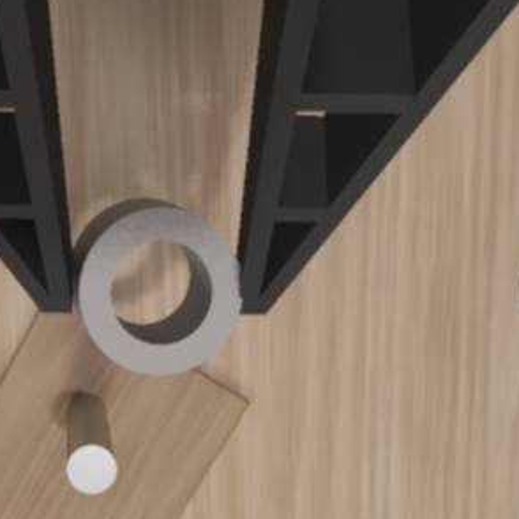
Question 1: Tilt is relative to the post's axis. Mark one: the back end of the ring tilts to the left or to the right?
right
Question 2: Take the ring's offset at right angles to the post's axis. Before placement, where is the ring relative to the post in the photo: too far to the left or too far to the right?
It's too far to the right.
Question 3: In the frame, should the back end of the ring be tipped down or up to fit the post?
up
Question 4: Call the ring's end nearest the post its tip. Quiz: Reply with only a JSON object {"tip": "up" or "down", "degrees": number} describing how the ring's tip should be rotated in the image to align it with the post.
{"tip": "down", "degrees": 4}
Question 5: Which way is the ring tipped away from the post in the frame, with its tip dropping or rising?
rising
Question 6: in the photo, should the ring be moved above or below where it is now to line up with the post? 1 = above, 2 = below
2
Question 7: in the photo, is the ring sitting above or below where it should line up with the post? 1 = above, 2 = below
1
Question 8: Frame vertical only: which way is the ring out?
Toward the top
